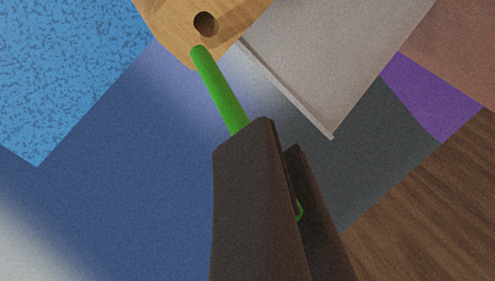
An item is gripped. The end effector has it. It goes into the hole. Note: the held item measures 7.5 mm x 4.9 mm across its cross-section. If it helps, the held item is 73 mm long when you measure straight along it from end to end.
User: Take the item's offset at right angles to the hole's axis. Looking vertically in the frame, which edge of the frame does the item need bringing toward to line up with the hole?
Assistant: The top edge

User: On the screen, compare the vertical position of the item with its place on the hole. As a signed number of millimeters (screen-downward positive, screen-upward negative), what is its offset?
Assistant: +6.2 mm

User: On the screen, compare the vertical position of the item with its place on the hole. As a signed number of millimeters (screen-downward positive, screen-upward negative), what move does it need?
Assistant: -6.2 mm

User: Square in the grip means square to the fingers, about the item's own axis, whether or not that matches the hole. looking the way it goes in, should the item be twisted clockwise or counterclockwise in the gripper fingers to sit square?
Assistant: counterclockwise

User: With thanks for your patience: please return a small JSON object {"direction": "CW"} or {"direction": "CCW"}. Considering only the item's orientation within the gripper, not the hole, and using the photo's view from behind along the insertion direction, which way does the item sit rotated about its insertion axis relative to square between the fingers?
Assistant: {"direction": "CW"}

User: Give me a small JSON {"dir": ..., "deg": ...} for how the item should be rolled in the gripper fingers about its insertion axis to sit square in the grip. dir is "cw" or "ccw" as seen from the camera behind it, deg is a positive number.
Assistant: {"dir": "ccw", "deg": 8}

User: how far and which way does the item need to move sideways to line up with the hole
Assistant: 3.6 mm right

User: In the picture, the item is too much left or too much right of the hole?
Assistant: Too much left

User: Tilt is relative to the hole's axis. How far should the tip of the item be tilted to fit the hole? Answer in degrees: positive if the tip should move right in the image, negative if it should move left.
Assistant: -4°

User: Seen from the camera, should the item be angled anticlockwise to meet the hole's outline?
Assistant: Yes

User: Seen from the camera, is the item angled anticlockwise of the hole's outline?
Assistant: No

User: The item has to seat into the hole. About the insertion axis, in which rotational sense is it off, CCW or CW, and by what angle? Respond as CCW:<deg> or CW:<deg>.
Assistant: CW:8
